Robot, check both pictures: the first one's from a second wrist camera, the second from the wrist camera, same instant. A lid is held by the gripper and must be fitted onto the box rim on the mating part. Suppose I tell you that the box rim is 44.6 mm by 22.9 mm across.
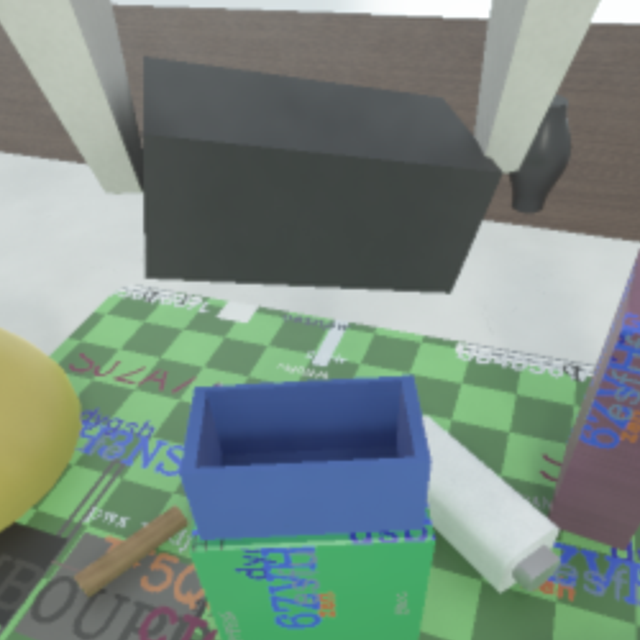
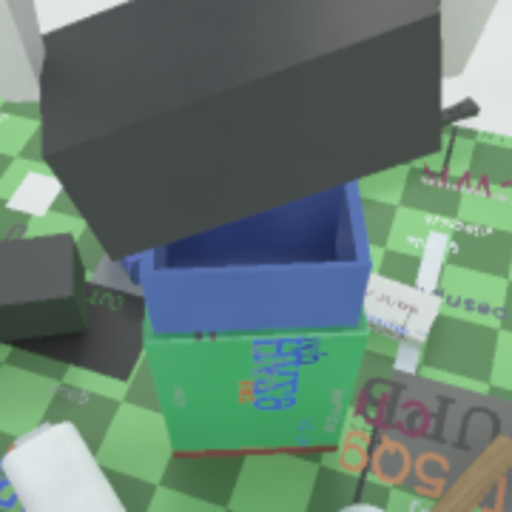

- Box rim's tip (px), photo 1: (304, 421)
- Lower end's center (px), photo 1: (294, 240)
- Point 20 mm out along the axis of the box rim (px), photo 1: (296, 338)
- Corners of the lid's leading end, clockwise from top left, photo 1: (145, 189), (405, 211), (450, 295), (144, 280)
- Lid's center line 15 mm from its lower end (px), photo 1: (310, 152)
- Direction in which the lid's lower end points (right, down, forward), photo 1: [-0.18, 0.68, 0.71]
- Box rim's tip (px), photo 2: (252, 225)
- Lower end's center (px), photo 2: (253, 149)
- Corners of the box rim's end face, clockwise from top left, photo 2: (143, 187), (357, 178), (372, 266), (139, 276)
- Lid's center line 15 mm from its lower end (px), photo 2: (226, 64)
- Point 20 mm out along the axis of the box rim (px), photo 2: (252, 148)
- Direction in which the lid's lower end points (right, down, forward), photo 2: [0.27, 0.51, 0.81]
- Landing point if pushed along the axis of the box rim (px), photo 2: (253, 273)
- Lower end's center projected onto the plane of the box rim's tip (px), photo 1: (305, 378)
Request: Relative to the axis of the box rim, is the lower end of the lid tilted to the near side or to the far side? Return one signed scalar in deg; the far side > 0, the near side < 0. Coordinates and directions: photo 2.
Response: -0.8
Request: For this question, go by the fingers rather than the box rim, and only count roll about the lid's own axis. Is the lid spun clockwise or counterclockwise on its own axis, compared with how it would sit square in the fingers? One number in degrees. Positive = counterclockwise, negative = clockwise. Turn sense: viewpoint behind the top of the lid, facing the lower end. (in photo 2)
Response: 9.0
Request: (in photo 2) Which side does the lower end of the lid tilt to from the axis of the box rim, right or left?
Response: Right
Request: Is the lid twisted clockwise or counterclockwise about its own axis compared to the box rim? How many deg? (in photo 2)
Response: 9.2° counterclockwise
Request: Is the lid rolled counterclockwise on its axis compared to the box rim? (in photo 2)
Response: Yes
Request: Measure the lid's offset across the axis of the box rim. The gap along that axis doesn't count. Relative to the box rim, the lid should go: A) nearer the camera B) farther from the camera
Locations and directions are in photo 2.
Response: B
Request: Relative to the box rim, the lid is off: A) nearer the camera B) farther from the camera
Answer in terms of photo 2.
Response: A
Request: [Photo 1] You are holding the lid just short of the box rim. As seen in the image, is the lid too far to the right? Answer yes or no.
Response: Yes
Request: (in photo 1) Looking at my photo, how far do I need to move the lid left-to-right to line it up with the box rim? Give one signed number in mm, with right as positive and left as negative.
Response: -0.9 mm
